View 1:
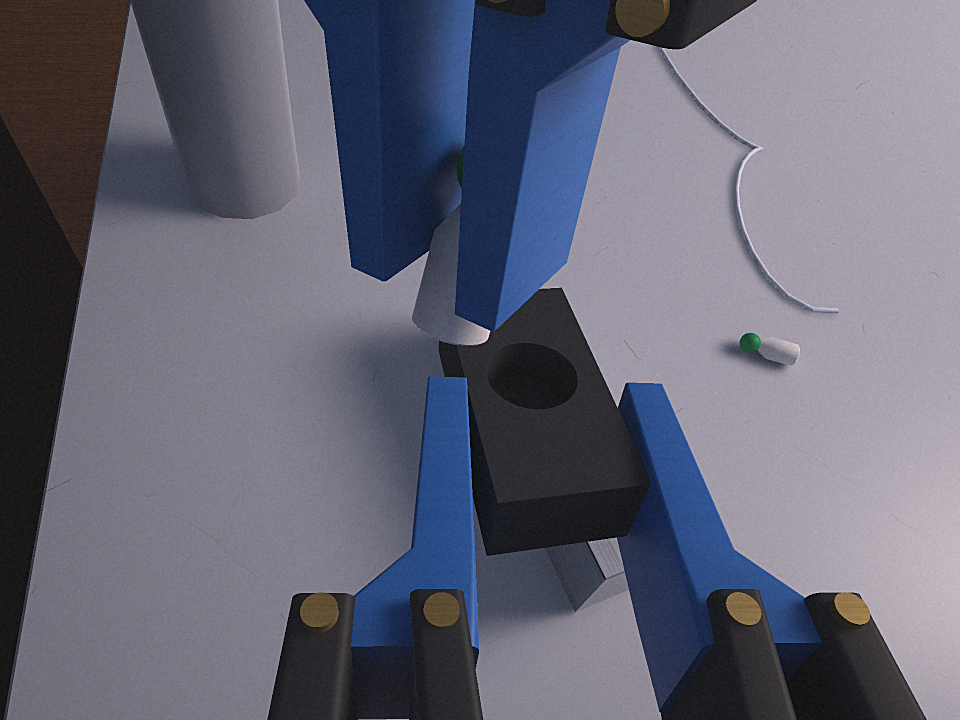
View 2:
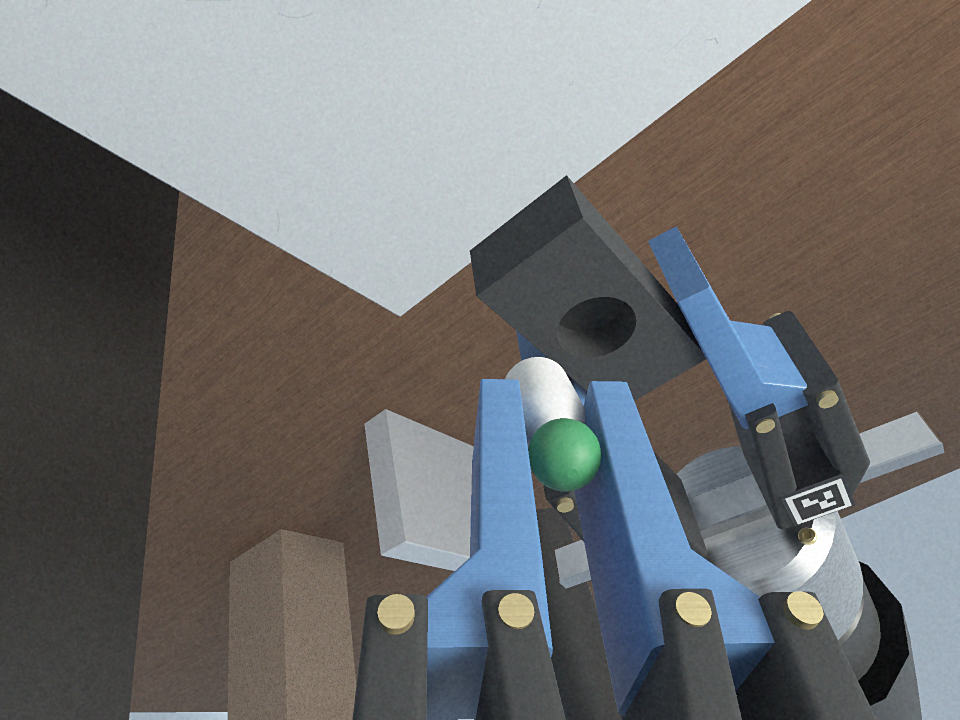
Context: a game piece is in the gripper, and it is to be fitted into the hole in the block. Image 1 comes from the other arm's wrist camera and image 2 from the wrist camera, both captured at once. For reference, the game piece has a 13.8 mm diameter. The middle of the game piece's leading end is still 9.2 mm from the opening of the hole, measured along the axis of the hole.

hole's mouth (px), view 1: [532, 374]
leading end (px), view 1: [449, 328]
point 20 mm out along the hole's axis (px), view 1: [550, 289]
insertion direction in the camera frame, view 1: [-0.10, 0.71, 0.70]
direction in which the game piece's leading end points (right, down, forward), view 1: [-0.28, 0.87, 0.40]
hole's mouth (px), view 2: [596, 328]
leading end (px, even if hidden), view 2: [535, 386]
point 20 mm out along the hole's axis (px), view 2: [619, 396]
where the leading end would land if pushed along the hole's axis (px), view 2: [528, 356]
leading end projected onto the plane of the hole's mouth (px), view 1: [446, 365]
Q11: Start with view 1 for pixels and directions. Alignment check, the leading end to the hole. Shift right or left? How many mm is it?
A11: right, 16 mm
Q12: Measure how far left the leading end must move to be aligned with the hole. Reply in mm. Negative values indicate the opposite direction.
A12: -16
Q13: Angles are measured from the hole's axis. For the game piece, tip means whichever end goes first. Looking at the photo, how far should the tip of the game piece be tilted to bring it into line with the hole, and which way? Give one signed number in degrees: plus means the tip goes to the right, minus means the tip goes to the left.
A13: 9°
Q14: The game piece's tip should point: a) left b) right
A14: b
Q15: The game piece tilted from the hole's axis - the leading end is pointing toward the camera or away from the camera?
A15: toward
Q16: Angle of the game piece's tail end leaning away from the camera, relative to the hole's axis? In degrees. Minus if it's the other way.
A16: +20
